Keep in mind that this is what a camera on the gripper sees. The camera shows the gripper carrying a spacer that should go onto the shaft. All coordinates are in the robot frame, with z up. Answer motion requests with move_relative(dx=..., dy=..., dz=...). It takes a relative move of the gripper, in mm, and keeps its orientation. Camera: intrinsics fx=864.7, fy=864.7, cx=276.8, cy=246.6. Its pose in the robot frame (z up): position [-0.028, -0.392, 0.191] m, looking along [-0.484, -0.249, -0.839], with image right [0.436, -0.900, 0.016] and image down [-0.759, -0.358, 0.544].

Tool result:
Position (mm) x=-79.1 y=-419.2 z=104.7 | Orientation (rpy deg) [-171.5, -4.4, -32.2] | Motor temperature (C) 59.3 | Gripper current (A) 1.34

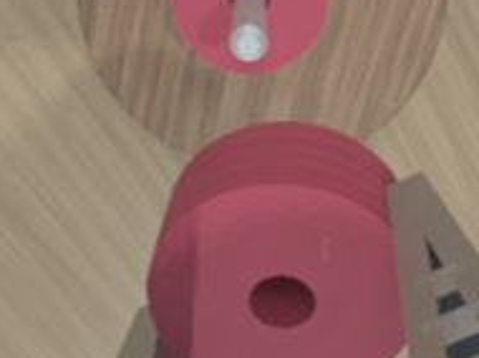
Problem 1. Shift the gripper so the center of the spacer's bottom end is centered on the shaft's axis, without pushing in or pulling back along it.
move_relative(dx=3.1, dy=7.7, dz=0.0)

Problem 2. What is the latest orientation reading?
[-171.5, -4.4, -32.2]

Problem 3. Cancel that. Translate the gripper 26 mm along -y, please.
move_relative(dx=0.0, dy=-26.0, dz=0.0)
